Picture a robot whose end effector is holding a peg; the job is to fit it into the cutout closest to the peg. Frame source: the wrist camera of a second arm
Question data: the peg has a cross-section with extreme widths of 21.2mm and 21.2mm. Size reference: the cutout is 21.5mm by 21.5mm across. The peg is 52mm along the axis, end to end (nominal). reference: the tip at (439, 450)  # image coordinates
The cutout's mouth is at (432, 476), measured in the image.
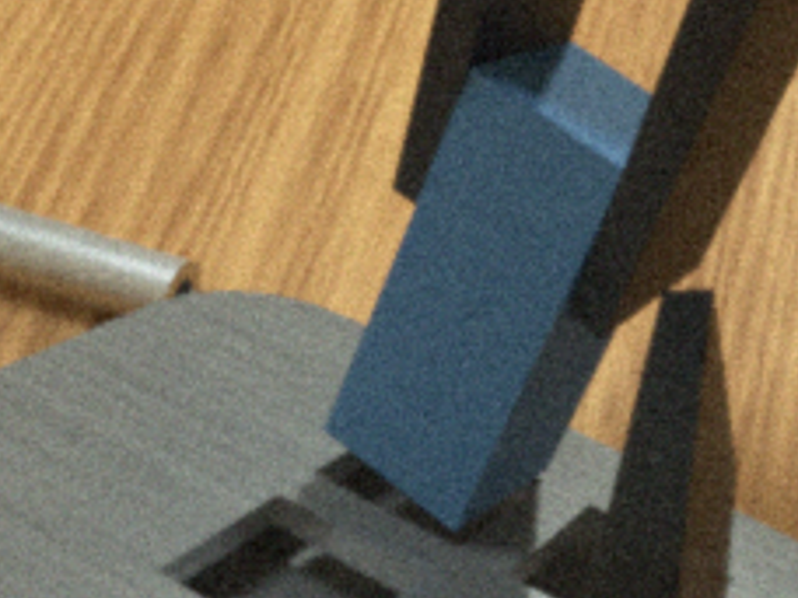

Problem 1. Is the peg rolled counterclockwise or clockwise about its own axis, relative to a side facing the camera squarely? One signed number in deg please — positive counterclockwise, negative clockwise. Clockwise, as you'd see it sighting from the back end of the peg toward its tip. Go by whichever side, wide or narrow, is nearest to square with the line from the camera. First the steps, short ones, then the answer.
Across its tip, its midline runs from (376, 402) to (503, 499)
Square to the camera, that would run from (361, 416) to (515, 483)
So it's rolled about 23° clockwise
Answer: -23

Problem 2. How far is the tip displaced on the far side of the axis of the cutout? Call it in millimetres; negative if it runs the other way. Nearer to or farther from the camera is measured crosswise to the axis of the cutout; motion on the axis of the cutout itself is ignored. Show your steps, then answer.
Tip at (439, 450), cutout at (432, 476)
Gap along the axis ≈ 4.0 mm
Pushed straight in, it lands at (432, 476)
Its miss has a component of 0.1 px away from the camera
Scale that way ≈ 4.29 px/mm
Offset = 0.1 / 4.29 = 0.0 mm
Answer: 0.0

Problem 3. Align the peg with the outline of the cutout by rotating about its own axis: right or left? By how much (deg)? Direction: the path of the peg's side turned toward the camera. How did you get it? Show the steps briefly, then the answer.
Across its tip, its midline runs from (376, 402) to (503, 499)
Matched to the cutout, that would run from (373, 404) to (505, 497)
So it's rolled about 3° left
Answer: right, 3°

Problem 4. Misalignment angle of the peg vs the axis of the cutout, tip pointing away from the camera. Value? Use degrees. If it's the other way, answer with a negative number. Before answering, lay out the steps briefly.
If it were straight, the peg would be seen about 58° from end-on
It's seen about 54° from end-on
Its back end leans 58 - 54 = 4° toward the camera, so its tip points away from the camera
Answer: 4

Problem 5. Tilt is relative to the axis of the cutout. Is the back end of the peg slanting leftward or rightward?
It slants rightward.

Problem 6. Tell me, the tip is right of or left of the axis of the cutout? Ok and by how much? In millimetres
left, 0.1 mm
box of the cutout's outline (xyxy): [313, 411, 544, 549]
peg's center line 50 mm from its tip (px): (589, 119)
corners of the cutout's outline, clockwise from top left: (313, 472), (409, 411), (544, 480), (459, 549)
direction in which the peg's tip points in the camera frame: [-0.41, 0.80, 0.44]
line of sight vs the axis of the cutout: 57°
